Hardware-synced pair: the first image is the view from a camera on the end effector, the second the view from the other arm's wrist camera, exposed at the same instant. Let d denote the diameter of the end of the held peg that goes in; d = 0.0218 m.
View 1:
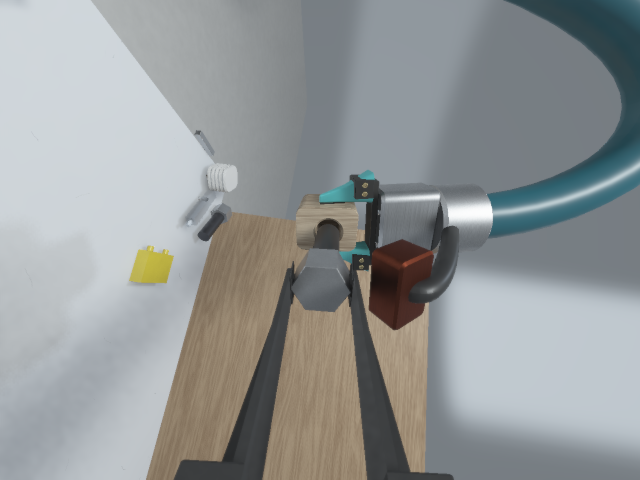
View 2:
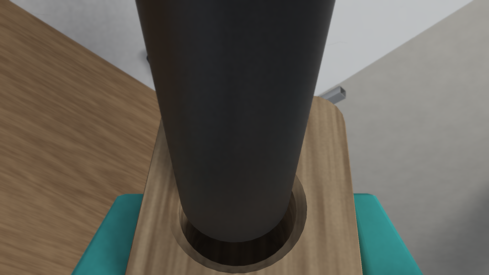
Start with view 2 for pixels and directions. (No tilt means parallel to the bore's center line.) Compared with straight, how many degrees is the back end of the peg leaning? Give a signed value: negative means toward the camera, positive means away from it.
+2°
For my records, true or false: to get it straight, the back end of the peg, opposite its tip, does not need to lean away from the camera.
True
